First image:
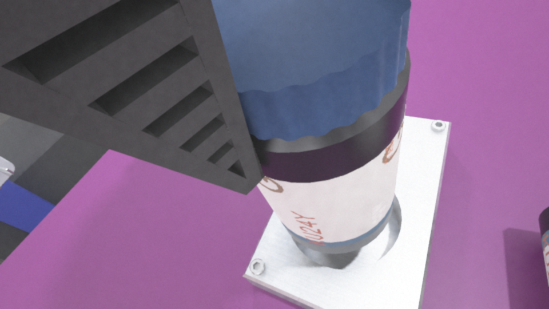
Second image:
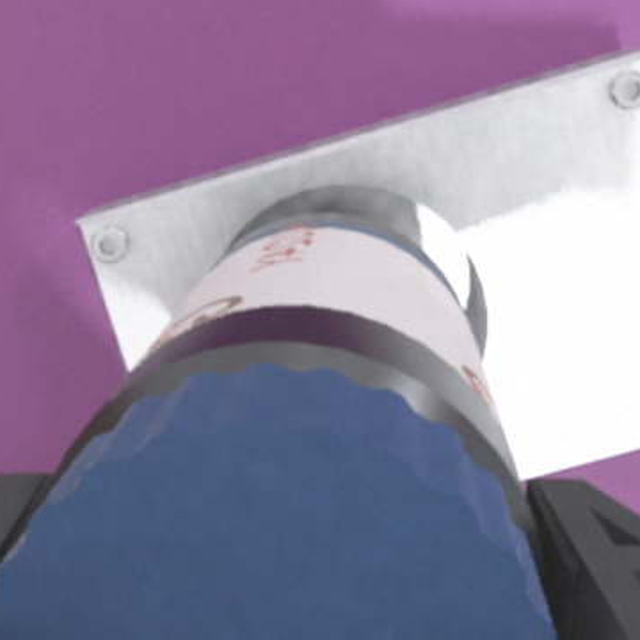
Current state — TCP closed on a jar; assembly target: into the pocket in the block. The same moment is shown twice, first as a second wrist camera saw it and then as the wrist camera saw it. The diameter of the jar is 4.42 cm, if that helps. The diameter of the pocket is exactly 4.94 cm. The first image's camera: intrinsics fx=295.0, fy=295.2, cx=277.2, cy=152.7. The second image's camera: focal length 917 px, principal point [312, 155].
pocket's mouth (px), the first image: [341, 211]
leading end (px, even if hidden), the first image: [333, 198]
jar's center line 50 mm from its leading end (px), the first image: [312, 115]
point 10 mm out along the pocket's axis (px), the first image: [340, 201]
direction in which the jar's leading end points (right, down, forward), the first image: [0.26, 0.56, 0.79]
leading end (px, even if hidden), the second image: [327, 350]
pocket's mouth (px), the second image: [346, 325]
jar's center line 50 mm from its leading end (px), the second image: [299, 506]
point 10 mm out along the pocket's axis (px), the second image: [346, 343]
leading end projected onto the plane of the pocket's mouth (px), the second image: [329, 320]
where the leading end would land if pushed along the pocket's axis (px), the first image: [336, 215]

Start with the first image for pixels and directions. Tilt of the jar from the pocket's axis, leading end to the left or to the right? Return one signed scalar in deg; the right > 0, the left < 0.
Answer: +1.5

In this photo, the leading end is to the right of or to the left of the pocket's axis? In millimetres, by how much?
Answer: left, 2.6 mm

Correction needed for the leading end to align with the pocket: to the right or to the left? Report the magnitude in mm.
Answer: right, 2.6 mm

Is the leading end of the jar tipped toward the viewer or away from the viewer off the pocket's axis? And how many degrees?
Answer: away, 1.6°

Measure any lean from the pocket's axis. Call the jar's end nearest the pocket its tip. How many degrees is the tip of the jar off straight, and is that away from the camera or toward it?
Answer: 1.6°, away from the camera

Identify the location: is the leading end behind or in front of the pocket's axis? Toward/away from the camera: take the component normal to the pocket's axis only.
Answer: in front
